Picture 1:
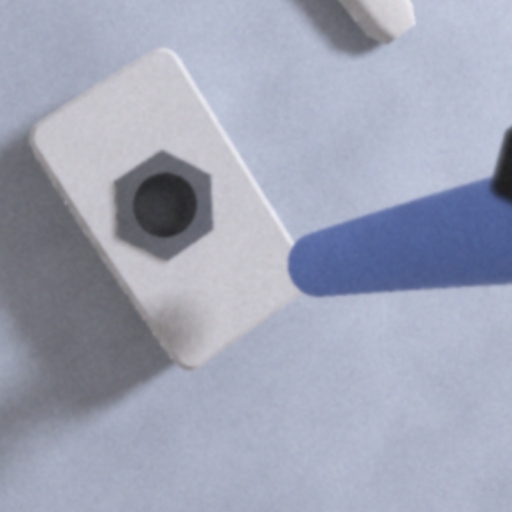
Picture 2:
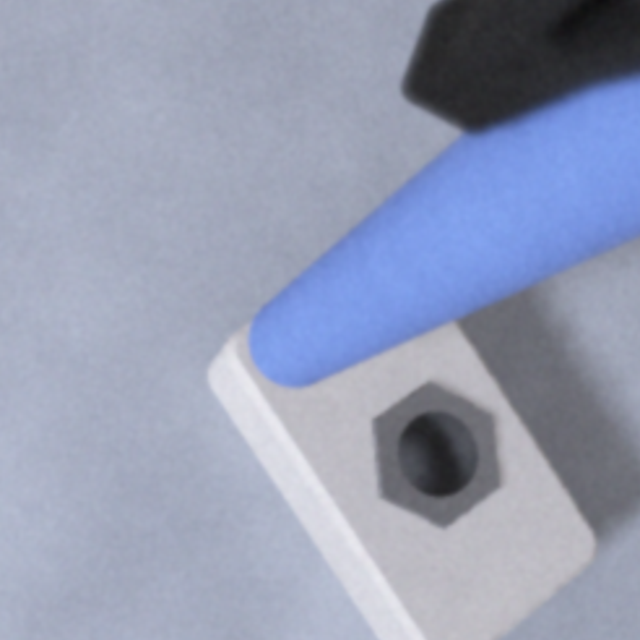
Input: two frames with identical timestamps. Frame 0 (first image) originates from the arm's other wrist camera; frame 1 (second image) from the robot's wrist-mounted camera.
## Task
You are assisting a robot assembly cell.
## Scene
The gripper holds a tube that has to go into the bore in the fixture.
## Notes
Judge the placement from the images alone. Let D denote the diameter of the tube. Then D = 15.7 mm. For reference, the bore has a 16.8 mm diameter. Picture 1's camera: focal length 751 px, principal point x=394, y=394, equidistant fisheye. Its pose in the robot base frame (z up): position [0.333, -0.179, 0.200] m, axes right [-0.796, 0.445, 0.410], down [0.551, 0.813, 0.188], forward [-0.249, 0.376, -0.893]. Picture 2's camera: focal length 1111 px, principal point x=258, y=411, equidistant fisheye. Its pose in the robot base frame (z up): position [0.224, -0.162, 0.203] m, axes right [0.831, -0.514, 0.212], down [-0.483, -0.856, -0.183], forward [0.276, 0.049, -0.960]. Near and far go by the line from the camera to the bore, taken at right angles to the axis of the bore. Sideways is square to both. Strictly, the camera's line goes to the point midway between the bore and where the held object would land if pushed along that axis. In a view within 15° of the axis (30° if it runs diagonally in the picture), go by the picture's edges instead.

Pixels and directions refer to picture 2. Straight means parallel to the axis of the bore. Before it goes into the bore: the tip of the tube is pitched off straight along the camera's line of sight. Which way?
Away from the lens

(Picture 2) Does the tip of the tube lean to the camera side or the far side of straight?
It leans to the far side, by 3°.

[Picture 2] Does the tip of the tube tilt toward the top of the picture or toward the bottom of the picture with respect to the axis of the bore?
up

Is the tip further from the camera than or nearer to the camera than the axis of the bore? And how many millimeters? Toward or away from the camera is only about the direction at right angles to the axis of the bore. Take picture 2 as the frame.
nearer, 21 mm

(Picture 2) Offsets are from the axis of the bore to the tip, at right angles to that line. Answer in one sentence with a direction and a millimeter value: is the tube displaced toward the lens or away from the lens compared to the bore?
It is displaced 21 mm toward the lens.

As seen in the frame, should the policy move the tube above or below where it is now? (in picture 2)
Below

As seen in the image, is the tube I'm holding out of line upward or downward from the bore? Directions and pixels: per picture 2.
upward
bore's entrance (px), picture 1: x=165, y=205
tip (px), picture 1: x=318, y=264
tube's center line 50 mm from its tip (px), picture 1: x=409, y=246
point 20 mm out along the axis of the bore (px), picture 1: x=175, y=200
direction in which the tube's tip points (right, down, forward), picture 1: [-0.42, -0.10, 0.90]
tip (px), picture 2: x=294, y=341
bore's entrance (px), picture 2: x=438, y=454
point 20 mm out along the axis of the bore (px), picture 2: x=479, y=437
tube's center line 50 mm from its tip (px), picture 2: x=388, y=280
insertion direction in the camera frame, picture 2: [-0.21, 0.18, 0.96]
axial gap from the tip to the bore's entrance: 23 mm
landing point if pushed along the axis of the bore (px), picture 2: x=264, y=371
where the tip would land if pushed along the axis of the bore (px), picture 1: x=291, y=262

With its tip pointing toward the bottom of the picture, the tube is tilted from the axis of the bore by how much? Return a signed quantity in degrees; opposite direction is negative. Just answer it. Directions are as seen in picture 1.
5

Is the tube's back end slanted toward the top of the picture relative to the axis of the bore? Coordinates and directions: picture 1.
yes
